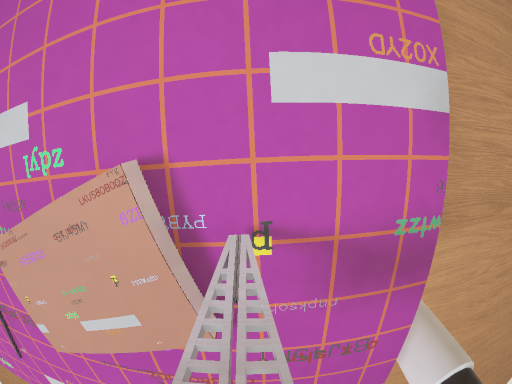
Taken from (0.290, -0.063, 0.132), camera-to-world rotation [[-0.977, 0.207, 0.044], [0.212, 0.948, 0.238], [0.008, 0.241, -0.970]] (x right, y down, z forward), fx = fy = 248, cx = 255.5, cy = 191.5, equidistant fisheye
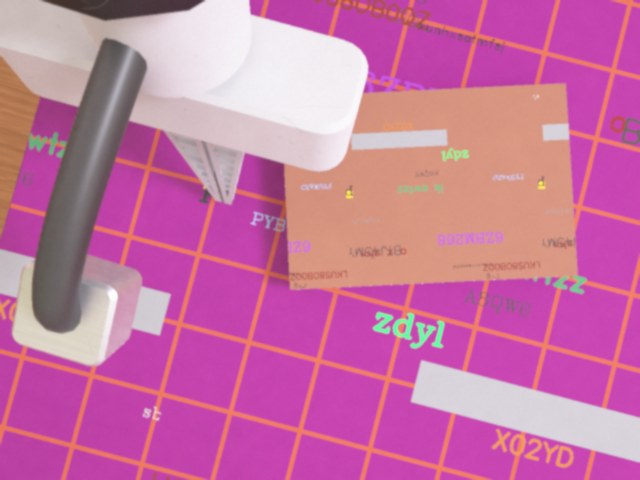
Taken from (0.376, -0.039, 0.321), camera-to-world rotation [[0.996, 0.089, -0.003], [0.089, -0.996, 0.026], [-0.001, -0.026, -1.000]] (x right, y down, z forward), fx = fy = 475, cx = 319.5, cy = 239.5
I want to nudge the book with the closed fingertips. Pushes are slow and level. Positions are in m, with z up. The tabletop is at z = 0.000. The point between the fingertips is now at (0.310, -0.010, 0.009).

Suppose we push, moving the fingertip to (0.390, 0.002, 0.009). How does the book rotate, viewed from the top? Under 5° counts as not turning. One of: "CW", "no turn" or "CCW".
no turn
